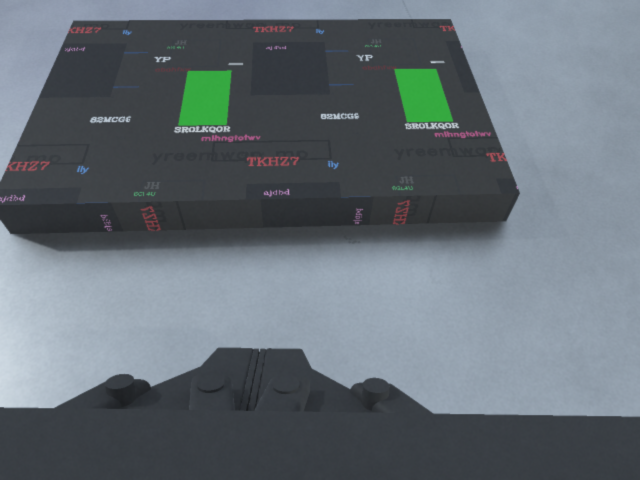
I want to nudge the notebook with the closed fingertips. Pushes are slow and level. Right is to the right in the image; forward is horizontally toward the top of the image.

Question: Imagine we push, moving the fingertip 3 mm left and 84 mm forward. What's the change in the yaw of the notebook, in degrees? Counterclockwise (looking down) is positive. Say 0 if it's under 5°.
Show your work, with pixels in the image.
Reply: The push goes from (260, 373) to (268, 111).
In the image, it goes mostly up.
The center of mass is at (265, 109).
The push's line passes through the center of mass.
Pushing up, through the center of mass, slides it with almost no turn.
Answer: 0
